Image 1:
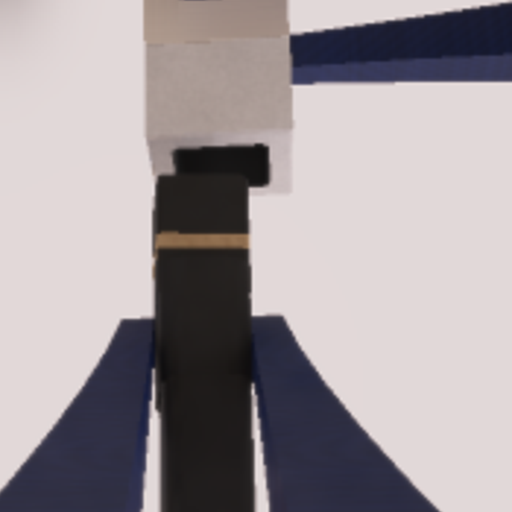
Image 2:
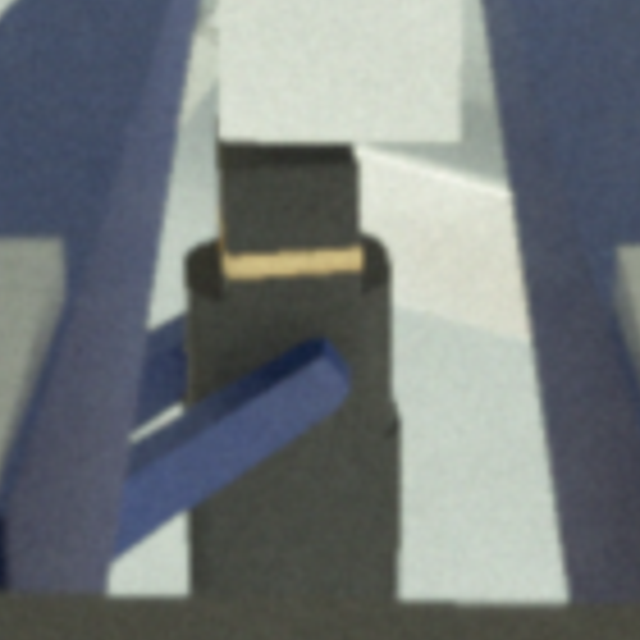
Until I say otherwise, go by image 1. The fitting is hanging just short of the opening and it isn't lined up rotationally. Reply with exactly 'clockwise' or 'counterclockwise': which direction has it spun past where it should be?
clockwise

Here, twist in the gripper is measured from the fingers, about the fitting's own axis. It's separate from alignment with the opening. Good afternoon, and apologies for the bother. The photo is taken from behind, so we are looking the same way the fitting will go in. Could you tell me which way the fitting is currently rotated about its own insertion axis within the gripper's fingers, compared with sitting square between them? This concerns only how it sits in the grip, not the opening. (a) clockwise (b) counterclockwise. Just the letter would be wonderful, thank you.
a

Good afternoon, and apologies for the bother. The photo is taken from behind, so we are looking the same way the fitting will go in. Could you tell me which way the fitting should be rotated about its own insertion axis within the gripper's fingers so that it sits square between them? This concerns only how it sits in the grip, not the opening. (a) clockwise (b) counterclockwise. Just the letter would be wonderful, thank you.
b

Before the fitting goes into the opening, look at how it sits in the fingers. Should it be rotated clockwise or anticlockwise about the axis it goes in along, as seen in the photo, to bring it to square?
It should be rotated anticlockwise.

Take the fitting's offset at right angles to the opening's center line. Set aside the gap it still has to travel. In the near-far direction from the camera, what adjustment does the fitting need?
Move it farther from the camera.

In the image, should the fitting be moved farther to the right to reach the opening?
Yes

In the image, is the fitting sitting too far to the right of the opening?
No
